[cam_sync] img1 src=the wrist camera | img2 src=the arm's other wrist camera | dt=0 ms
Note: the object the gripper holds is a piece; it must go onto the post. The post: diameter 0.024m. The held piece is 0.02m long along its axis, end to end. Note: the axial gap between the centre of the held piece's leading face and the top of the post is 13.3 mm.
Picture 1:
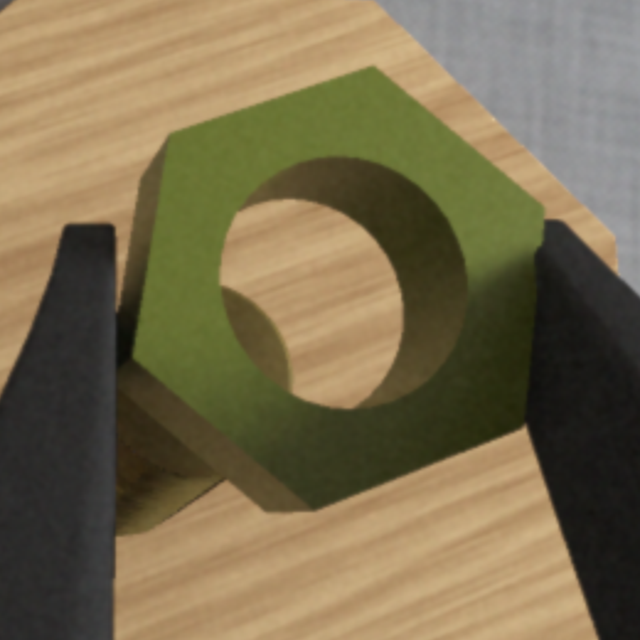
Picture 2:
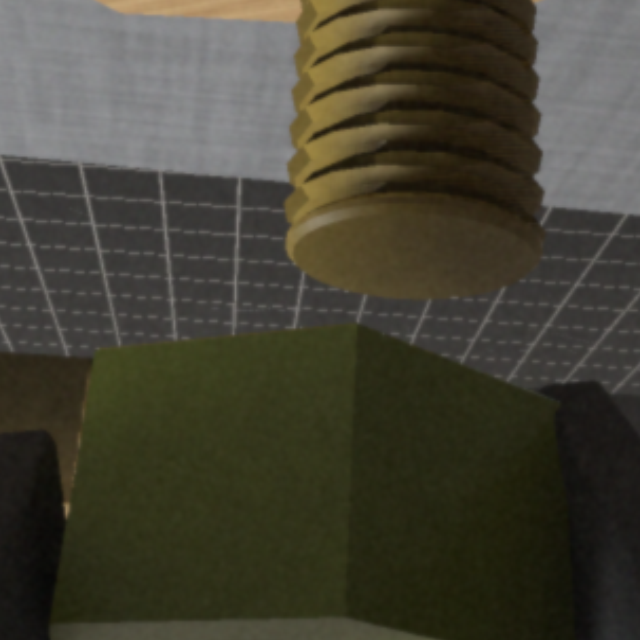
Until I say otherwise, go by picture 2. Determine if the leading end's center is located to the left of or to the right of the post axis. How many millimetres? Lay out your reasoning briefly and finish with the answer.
Leading end at (311,419), post at (413,259)
Gap along the axis ≈ 13.3 mm
Pushed straight on, it lands at (319,273)
Its miss has a component of 93.4 px to the left
Scale that way ≈ 10.93 px/mm
Offset = 93.4 / 10.93 = 8.5 mm
Answer: left, 8.5 mm

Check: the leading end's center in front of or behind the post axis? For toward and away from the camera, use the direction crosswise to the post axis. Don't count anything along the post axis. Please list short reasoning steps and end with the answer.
Picture 2: leading end at (311,419), post at (413,259)
Picture 1: leading end at (294,309), post at (198,375)
Let g be the gap along the axis, d the offset away from picture 2's camera, and s the offset to the right in picture 2
s ≈ -8.5 mm
In picture 2 it looks 14.0 mm out along the axis: 0.94 g + 0.35 d + 0.01 s = 14.0
In picture 1 it looks 3.0 mm across the axis (right is positive): -0.68 d - 0.73 s = 3.0
Solving: g = 13.2 mm, d = 4.7 mm
Answer: behind

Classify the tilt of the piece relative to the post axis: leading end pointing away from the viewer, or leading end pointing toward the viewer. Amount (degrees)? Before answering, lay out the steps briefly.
Leading end at (311,419)
10 mm back along its center line: (304,538)
If it were straight, that would be at (305,540)
The difference has a component of 1.9 px toward the viewer
At about 2.03 px/mm, that's 1.9 / 2.03 = 0.9 mm
Its tail end leans asin(0.9 / 10) = 5° that way, so its leading end points away from the viewer
Answer: away, 5°
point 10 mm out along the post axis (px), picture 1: (213,357)
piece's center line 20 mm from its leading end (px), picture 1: (344,280)
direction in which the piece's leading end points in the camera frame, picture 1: [-0.14, 0.22, 0.97]
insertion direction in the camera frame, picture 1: [-0.13, 0.31, 0.94]
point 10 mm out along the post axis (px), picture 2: (411,371)
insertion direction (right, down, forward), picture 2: [0.05, -0.86, 0.51]
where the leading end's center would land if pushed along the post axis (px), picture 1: (268,335)
